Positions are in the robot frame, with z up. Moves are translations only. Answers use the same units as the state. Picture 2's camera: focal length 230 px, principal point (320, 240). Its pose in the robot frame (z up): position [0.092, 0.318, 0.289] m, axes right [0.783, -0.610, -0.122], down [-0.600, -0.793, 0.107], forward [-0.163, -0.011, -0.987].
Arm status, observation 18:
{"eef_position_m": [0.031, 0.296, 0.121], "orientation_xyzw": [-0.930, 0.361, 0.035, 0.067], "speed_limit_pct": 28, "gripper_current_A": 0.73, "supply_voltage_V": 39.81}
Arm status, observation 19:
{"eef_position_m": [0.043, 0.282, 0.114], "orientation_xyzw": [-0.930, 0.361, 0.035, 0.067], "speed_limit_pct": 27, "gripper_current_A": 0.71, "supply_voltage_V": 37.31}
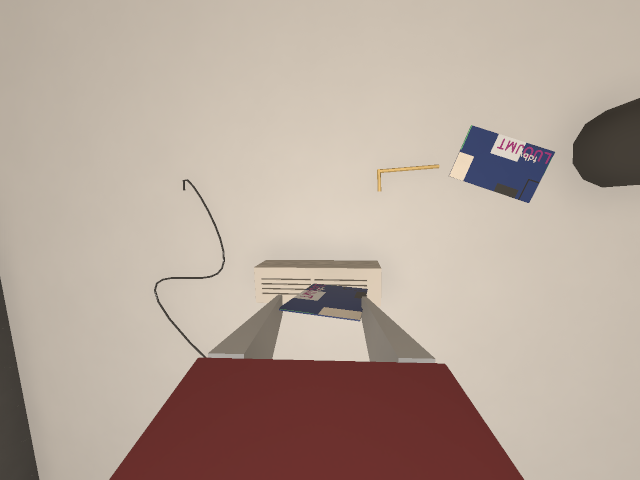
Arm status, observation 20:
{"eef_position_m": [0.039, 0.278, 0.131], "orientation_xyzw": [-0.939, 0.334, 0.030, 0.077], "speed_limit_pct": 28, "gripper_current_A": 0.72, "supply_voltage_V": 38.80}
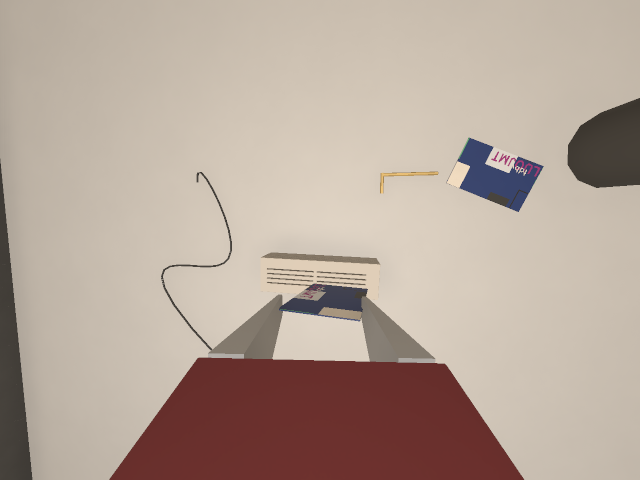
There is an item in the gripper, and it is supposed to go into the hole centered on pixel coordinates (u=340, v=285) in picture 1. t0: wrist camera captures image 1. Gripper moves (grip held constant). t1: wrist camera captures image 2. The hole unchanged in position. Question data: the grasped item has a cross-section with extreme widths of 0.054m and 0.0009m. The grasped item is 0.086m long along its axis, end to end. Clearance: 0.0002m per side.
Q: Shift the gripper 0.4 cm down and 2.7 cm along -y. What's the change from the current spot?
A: [0.000, -0.027, -0.004]
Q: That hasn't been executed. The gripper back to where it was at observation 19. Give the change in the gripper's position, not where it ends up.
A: [0.004, 0.004, -0.017]
